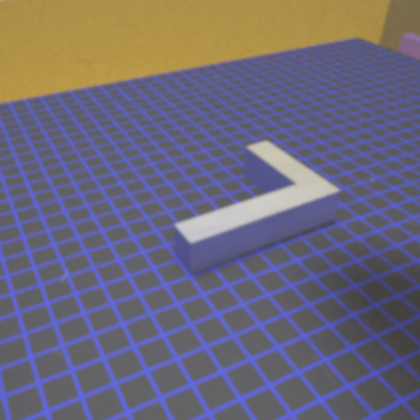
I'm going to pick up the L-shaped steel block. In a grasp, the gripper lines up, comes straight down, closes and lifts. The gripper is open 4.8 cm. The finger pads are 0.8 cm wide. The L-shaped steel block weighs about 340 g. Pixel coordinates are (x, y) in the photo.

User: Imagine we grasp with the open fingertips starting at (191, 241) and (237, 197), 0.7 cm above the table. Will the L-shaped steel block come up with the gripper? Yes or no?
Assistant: No
